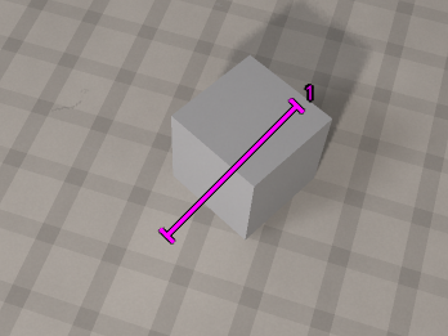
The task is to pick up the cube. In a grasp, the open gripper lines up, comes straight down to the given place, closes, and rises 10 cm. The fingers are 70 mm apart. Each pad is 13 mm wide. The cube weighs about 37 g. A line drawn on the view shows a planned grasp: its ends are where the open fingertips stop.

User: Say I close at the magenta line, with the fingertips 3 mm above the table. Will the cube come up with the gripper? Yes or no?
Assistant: Yes
